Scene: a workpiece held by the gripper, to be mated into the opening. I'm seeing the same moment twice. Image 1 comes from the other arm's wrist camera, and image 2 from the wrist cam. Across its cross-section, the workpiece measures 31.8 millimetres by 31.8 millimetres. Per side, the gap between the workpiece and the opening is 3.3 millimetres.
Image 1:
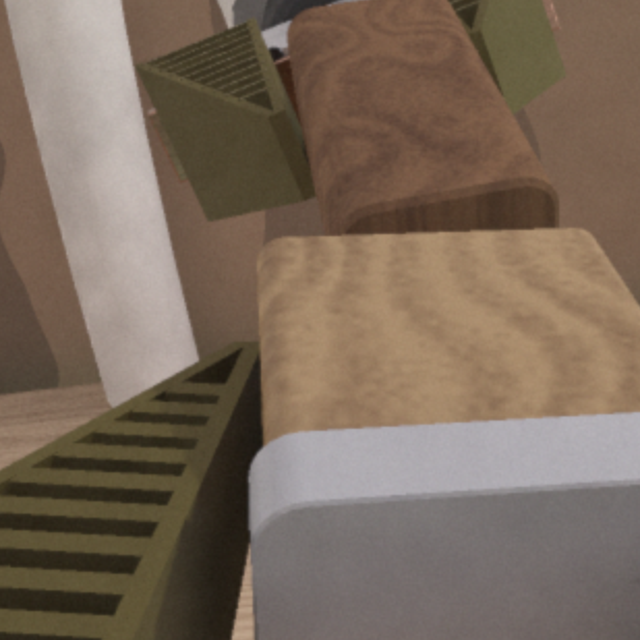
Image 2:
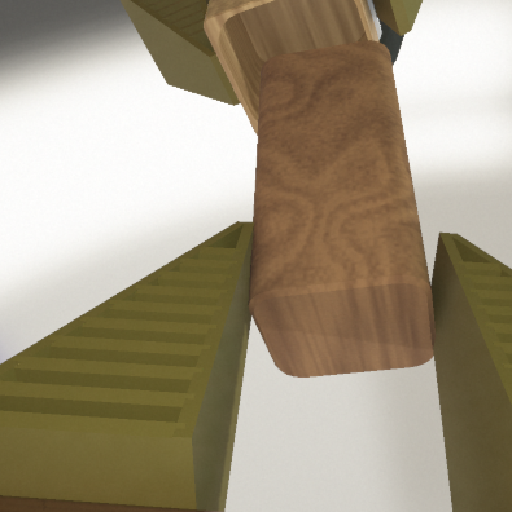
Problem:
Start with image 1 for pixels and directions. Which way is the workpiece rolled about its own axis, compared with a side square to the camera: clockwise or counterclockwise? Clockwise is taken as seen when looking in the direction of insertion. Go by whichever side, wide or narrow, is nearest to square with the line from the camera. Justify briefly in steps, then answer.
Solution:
Across its leading end, its midline runs from (351, 305) to (554, 267)
Square to the camera, that would run from (356, 322) to (552, 249)
So it's rolled about 12° counterclockwise
Answer: counterclockwise
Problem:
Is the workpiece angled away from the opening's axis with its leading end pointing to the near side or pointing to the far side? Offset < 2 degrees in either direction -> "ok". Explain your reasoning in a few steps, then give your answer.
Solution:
Leading end at (454, 286)
50 mm back along its center line: (391, 118)
If it were straight, that would be at (403, 152)
The difference has a component of 37.0 px to the near side
At about 5.06 px/mm, that's 37.0 / 5.06 = 7.3 mm
Its rear end leans asin(7.3 / 50) = 8° that way, so its leading end points to the far side
Answer: far side
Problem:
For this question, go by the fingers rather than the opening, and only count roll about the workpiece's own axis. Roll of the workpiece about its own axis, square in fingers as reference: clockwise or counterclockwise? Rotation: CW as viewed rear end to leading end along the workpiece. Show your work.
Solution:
Across its leading end, its midline runs from (351, 305) to (554, 267)
Square in the fingers, that would run from (356, 321) to (552, 250)
So it's rolled about 12° counterclockwise
Answer: counterclockwise
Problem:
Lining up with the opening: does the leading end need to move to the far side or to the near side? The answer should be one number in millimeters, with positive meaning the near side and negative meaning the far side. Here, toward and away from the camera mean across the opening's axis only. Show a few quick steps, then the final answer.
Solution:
Leading end at (454, 286), opening at (423, 374)
Gap along the axis ≈ 17.0 mm
Pushed straight in, it lands at (478, 351)
Its miss has a component of 5.0 px to the near side
Scale that way ≈ 6.32 px/mm
Offset = 5.0 / 6.32 = 0.8 mm
Answer: -0.8
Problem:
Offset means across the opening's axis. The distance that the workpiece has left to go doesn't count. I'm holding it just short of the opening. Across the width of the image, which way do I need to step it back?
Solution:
To the left.
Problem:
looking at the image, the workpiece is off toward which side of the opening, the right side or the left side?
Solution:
the right side
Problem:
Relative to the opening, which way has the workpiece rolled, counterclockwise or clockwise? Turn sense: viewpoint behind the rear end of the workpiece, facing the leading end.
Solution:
clockwise
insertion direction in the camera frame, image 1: [0.14, 0.47, -0.87]
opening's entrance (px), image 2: (300, 62)
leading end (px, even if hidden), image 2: (331, 96)
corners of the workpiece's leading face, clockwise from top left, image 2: (260, 59), (384, 38), (395, 129), (286, 146)
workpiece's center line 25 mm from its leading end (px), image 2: (336, 166)
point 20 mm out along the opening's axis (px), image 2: (301, 100)
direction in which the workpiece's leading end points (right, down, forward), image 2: [0.00, -0.72, 0.69]
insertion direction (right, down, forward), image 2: [0.00, -0.62, 0.79]
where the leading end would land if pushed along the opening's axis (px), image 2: (328, 64)
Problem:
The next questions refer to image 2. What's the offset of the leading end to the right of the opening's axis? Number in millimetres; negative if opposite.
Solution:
7.7
